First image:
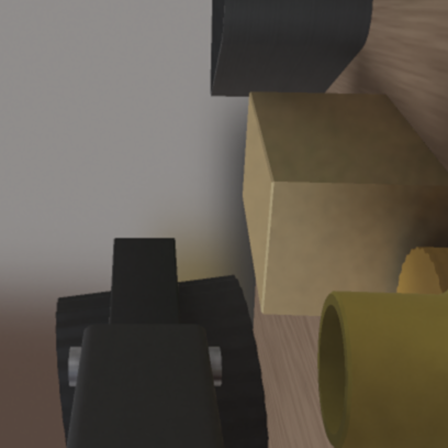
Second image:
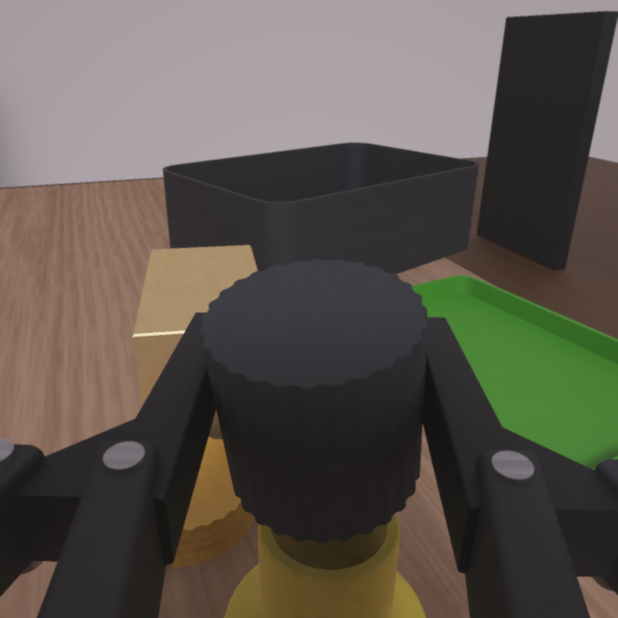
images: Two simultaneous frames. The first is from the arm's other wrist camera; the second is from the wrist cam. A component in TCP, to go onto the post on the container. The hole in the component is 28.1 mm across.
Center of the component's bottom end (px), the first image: [246, 369]
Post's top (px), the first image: [331, 368]
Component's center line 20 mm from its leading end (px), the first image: [134, 384]
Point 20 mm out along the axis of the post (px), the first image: [216, 363]
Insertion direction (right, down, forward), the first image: [1.00, 0.03, -0.06]
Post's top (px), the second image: [328, 521]
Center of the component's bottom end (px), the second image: [324, 459]
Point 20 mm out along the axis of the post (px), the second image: [331, 435]
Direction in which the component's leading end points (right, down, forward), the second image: [0.07, 0.83, 0.55]
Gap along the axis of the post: 14.7 mm
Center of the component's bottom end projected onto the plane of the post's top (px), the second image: [323, 521]
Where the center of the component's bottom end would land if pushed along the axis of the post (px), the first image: [330, 372]
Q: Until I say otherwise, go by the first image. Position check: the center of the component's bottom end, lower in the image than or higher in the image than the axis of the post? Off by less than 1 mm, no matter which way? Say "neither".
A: neither
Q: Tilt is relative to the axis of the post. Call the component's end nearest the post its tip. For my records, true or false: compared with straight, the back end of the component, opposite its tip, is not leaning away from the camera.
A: True
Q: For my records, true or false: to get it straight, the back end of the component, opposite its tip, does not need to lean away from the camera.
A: False
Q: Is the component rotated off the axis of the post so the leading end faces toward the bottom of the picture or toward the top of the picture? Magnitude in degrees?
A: 9° up
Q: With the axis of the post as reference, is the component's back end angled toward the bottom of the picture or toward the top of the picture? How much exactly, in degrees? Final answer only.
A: 9° down
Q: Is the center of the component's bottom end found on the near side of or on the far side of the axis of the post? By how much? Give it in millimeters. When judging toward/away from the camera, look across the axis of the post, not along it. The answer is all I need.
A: 0.8 mm to the far side
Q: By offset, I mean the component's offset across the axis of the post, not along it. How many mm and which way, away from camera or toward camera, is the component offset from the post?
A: 0.8 mm away from the camera.
